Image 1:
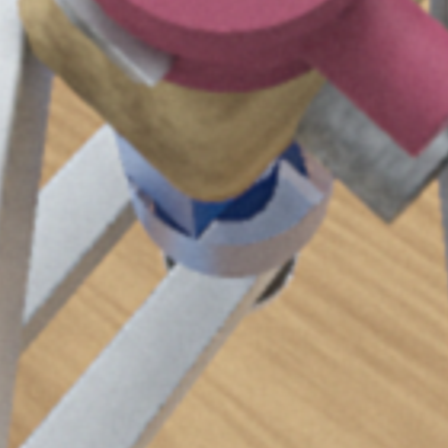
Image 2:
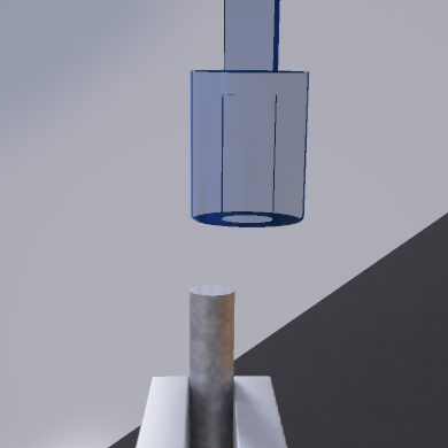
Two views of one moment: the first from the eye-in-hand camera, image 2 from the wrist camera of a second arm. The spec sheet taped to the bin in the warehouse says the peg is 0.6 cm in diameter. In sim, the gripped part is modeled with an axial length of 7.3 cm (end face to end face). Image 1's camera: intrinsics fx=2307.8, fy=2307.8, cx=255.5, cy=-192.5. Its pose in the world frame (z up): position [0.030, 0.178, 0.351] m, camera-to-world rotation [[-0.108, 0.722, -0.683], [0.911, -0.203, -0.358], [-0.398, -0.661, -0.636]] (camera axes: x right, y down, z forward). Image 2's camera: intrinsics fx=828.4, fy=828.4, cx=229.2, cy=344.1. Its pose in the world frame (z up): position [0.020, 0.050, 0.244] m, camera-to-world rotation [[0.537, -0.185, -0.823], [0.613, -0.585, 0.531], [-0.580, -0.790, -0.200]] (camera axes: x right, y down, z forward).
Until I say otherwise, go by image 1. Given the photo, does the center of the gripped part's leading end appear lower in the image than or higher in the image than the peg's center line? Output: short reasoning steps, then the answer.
Leading end at [231, 175], peg at [228, 114]
Gap along the axis ≈ 10.1 mm
Pushed straight on, it lands at [231, 198]
Its miss has a component of 83.6 px toward the bottom of the picture
Scale that way ≈ 13.62 px/mm
Offset = 83.6 / 13.62 = 6.1 mm
Answer: Lower

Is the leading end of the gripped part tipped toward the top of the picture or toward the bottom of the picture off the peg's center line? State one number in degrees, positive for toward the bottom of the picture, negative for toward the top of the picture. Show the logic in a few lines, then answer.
Leading end at [231, 175]
50 mm back along its center line: [229, 8]
If it were straight, that would be at [229, 8]
The difference has a component of 0.0 px toward the bottom of the picture
At about 20.33 px/mm, that's 0.0 / 20.33 = 0.0 mm
Its rear end leans asin(0.0 / 50) = 0° that way
Answer: 0
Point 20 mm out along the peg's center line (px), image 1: [227, 57]
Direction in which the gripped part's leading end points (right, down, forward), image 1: [-0.01, 0.31, 0.95]
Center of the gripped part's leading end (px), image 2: [247, 218]
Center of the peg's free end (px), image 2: [212, 290]
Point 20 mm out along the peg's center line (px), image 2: [212, 133]
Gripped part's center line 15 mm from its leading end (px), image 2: [249, 91]
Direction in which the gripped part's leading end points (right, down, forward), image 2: [-0.01, 0.96, 0.29]
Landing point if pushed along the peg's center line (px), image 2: [245, 298]

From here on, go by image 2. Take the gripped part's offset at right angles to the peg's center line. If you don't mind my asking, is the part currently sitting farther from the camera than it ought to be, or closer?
closer

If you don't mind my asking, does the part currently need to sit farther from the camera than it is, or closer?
farther
